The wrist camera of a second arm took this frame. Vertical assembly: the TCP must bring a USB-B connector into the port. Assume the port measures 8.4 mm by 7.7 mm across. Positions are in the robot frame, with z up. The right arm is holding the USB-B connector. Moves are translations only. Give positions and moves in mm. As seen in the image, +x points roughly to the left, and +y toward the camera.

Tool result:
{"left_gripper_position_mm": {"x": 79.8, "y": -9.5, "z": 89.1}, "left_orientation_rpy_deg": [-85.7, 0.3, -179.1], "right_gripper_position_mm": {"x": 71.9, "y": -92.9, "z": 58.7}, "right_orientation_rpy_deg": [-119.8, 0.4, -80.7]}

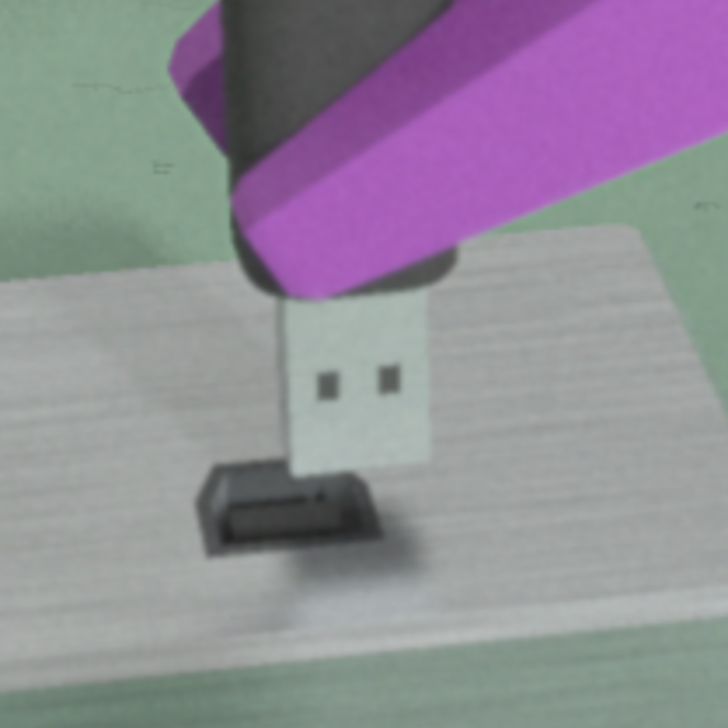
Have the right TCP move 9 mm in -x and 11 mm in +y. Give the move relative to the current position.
{"x": -9.0, "y": 11.0, "z": 0.0}

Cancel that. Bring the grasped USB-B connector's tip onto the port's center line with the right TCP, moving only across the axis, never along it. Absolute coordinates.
{"x": 75.9, "y": -92.4, "z": 58.7}
